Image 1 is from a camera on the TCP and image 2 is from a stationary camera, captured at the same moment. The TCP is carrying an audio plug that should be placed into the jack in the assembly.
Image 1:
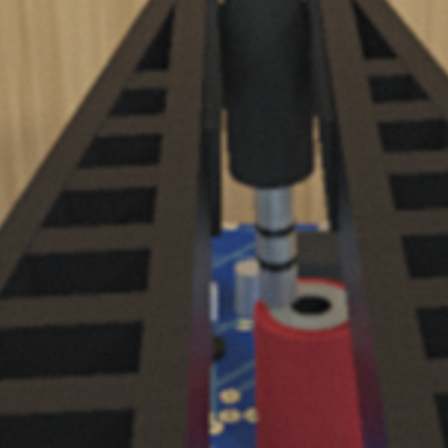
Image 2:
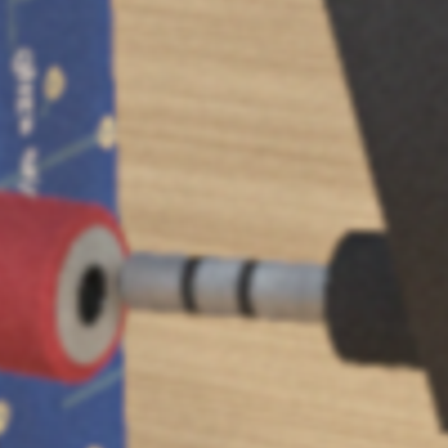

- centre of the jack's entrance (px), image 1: (311, 305)
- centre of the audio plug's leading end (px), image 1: (279, 300)
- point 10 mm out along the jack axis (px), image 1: (310, 207)
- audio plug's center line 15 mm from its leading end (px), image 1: (271, 156)
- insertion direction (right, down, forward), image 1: [0.02, 0.95, 0.33]
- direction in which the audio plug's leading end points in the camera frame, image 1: [0.06, 0.92, 0.39]
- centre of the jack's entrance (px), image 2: (91, 295)
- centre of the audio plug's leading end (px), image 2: (127, 280)
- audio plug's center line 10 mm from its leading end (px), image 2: (286, 291)
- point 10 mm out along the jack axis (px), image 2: (248, 321)
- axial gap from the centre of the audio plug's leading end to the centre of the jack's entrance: 0.001 m
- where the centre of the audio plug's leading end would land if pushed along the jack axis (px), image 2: (115, 278)
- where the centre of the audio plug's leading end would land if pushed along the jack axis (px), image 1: (279, 307)
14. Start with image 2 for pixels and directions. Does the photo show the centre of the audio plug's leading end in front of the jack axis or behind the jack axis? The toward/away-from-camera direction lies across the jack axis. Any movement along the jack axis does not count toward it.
behind
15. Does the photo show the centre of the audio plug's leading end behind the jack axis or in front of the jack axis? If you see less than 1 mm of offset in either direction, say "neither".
behind
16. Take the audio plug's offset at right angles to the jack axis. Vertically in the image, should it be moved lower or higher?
Lower
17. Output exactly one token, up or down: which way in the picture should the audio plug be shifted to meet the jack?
down
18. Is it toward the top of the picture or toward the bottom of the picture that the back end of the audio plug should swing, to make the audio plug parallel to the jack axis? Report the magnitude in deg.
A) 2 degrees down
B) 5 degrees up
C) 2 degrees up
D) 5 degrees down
D
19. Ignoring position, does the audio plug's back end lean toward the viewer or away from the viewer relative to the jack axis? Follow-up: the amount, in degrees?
away, 1 degree
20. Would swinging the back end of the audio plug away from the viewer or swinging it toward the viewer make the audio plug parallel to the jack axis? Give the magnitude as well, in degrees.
toward, 1 degree
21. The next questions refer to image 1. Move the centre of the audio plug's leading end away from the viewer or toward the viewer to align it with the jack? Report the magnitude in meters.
0.000 m
